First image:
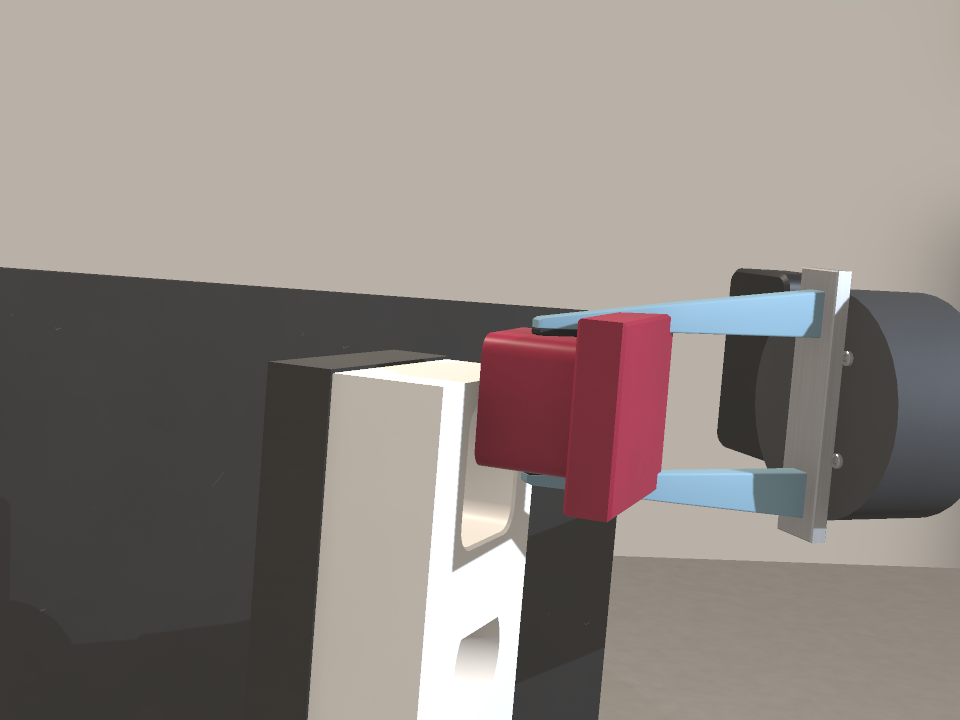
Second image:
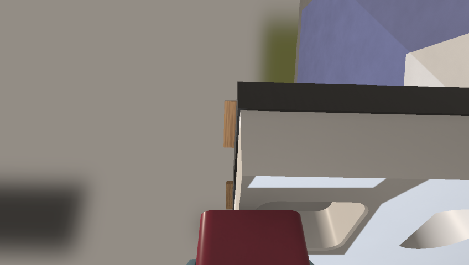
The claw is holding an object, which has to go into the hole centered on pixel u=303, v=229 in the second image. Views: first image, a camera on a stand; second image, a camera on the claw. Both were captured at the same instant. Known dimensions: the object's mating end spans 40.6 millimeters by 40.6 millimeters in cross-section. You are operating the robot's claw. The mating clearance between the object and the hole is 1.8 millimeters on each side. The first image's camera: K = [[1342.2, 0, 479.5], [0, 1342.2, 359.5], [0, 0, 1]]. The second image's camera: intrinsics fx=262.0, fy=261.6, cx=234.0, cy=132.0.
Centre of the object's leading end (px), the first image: (502, 394)
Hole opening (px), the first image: (493, 470)
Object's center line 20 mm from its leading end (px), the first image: (563, 402)
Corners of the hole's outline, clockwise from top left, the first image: (472, 406), (523, 395), (511, 527), (460, 551)
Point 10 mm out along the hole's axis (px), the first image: (522, 474)
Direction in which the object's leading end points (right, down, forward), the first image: [-0.92, -0.11, 0.36]
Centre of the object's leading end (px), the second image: (249, 233)
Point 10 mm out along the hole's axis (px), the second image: (308, 252)
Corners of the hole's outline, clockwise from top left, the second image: (259, 202), (372, 204), (337, 250), (250, 249)
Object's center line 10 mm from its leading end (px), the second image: (250, 256)
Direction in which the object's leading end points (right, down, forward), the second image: [0.00, -0.69, 0.72]
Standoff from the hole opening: 1 mm
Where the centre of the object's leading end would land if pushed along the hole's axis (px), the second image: (248, 230)
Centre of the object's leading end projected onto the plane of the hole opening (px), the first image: (498, 393)
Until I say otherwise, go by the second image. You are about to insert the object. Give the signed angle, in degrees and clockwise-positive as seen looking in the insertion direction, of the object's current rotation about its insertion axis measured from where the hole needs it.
-2°
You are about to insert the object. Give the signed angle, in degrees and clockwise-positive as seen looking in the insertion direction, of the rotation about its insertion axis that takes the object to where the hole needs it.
+2°
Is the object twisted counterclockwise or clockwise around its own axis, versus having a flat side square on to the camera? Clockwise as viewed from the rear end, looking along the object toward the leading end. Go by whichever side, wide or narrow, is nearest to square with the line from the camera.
Clockwise
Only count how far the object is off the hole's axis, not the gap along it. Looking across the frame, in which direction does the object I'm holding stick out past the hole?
To the left.
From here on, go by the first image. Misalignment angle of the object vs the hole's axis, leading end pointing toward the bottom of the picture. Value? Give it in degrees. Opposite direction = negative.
0
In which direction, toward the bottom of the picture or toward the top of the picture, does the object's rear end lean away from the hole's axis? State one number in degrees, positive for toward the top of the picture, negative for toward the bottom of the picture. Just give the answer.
0
